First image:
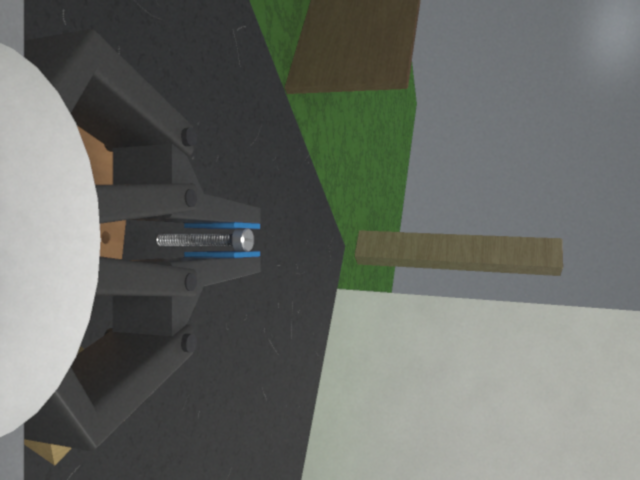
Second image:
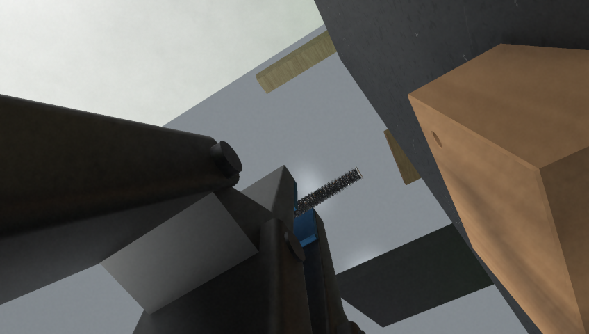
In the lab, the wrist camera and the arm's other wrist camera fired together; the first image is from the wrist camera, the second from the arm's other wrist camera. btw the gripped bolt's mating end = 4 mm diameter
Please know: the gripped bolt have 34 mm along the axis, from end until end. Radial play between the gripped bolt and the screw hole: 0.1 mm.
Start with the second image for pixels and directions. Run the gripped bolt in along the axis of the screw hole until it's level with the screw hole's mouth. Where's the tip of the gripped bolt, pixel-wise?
(430, 136)

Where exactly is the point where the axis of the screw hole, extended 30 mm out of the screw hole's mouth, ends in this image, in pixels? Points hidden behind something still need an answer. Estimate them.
(322, 197)

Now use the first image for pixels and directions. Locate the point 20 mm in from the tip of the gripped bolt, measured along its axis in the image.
(211, 239)

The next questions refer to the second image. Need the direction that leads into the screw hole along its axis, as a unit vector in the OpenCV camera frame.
[0.86, -0.46, -0.20]

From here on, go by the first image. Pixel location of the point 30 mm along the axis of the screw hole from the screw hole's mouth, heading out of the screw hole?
(183, 241)

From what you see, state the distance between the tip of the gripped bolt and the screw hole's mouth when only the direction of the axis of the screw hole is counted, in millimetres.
19

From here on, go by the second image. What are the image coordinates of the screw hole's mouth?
(436, 139)

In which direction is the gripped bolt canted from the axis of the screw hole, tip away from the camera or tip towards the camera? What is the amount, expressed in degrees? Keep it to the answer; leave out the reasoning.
2 degrees away

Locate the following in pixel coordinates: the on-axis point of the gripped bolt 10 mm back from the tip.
(326, 192)

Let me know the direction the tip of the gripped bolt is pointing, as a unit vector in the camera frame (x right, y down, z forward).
[0.84, -0.52, -0.16]

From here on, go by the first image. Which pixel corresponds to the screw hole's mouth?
(106, 237)

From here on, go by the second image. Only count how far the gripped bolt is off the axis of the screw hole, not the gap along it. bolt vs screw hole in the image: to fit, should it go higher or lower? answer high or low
low

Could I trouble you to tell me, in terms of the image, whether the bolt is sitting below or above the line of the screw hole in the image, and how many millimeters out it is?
Above, 1 mm

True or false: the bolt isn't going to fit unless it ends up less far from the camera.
True

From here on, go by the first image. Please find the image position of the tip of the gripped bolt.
(160, 239)

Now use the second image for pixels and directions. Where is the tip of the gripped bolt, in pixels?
(359, 172)

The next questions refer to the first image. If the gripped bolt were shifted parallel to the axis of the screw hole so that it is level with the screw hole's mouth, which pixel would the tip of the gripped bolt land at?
(113, 237)

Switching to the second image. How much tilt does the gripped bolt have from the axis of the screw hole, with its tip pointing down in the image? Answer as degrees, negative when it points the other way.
-3

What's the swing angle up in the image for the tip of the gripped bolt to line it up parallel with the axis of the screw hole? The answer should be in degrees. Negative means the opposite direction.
-3

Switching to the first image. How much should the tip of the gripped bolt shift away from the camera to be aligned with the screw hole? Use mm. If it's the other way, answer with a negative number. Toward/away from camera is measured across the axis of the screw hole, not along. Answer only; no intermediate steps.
-3

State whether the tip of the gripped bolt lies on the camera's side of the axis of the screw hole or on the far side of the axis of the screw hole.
far side

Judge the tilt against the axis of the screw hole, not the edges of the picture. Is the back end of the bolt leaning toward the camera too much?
Yes

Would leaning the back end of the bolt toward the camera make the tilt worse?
Yes
